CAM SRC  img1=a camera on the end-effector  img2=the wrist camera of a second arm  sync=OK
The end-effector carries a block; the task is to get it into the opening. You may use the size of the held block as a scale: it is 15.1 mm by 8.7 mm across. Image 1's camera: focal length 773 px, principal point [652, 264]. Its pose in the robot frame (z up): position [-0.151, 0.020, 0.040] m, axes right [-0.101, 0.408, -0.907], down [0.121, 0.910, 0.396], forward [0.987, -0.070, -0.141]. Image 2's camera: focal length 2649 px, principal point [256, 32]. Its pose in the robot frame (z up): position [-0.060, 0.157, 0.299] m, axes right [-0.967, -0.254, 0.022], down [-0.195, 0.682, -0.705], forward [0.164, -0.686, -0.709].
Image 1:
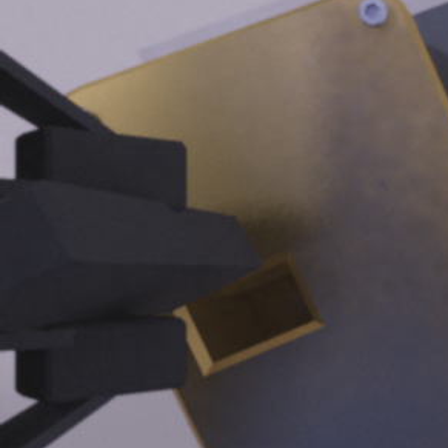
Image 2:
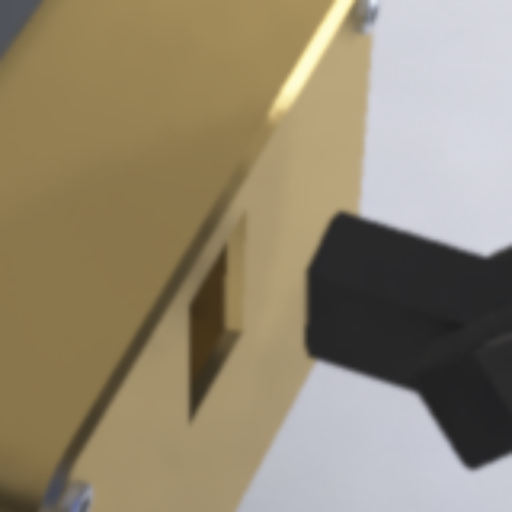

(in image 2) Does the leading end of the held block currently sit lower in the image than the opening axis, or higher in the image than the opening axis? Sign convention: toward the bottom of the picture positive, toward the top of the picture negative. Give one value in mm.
-7.0
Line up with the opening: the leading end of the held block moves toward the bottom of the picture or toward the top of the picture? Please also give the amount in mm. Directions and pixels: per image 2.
Down, 7.0 mm
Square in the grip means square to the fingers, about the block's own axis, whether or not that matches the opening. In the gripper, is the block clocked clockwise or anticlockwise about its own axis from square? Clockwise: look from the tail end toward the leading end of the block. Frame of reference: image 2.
Anticlockwise
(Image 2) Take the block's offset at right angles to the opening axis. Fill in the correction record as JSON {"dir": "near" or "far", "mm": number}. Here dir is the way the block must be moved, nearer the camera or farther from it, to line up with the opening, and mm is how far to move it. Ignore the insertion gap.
{"dir": "near", "mm": 5.4}
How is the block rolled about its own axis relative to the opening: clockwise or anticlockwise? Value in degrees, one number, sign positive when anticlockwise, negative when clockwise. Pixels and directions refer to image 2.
4
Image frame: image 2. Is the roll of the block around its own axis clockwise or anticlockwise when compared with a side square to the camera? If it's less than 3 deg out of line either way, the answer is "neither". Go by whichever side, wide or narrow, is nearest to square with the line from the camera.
Clockwise
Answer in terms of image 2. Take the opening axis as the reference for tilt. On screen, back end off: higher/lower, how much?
Higher, 2°
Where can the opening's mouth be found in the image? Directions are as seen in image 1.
[246, 312]
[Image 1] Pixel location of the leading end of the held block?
[205, 264]
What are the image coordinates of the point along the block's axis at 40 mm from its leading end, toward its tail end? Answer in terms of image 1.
[43, 260]
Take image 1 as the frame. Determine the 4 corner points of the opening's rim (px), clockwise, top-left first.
[179, 303], [284, 261], [312, 321], [209, 364]
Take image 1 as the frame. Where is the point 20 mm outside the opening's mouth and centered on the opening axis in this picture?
[196, 325]
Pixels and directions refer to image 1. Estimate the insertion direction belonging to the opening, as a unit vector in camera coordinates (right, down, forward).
[-0.16, -0.03, 0.99]
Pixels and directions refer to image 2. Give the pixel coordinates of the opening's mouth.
[217, 318]
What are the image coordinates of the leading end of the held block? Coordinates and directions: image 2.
[317, 282]
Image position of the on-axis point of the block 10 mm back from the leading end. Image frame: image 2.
[408, 311]
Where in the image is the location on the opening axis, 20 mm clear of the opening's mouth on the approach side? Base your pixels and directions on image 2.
[398, 384]
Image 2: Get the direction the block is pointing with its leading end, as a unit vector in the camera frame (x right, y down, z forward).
[-0.93, -0.28, 0.24]
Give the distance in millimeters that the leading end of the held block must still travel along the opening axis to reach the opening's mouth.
7.4 mm
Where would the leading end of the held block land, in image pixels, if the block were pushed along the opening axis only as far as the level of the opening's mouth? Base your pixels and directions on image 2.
[252, 259]
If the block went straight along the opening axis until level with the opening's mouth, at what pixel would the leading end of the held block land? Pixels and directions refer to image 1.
[224, 263]
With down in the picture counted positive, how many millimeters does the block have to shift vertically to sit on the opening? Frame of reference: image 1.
8.6 mm
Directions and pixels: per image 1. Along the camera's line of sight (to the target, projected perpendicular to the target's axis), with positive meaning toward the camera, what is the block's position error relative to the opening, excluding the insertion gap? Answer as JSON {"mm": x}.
{"mm": -2.1}
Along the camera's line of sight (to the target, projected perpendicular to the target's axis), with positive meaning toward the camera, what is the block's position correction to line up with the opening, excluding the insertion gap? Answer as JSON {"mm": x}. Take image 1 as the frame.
{"mm": 2.1}
